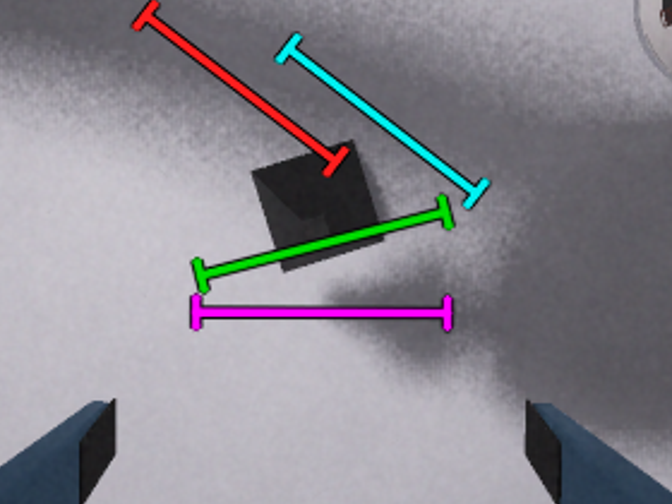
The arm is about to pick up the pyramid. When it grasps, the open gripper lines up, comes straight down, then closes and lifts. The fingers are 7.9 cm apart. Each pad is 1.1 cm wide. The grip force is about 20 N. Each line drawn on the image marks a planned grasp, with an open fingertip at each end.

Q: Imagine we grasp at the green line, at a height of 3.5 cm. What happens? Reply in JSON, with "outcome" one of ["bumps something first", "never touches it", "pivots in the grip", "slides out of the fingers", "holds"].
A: {"outcome": "holds"}
